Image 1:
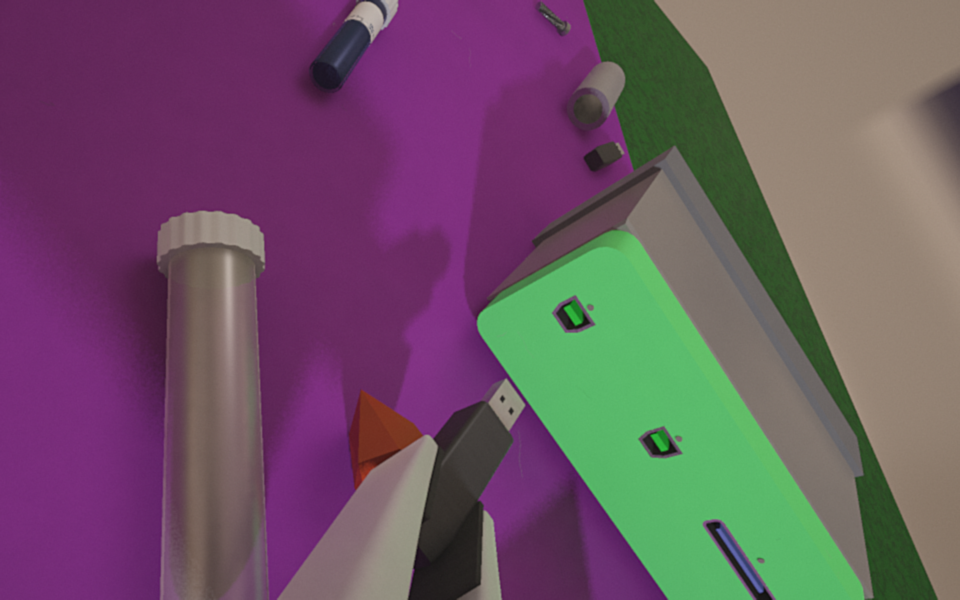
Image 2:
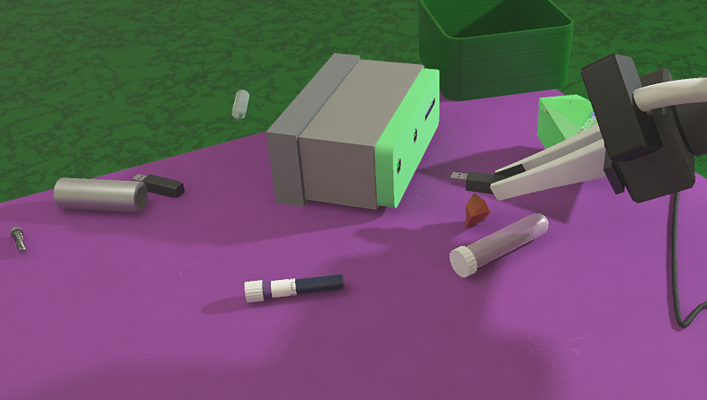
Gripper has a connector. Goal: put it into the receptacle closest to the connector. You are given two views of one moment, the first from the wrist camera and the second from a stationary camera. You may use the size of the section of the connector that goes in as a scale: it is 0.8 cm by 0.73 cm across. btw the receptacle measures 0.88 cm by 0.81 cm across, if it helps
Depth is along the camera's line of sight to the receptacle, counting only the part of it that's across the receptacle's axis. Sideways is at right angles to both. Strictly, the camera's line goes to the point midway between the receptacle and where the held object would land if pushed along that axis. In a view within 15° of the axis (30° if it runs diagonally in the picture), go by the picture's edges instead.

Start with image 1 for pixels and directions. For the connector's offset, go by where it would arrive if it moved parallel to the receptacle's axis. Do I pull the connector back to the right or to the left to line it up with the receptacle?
right
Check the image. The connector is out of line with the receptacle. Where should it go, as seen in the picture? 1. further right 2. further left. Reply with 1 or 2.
1
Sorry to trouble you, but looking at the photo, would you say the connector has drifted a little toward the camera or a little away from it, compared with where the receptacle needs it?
away
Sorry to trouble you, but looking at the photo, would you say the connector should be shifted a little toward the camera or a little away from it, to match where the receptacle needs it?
toward
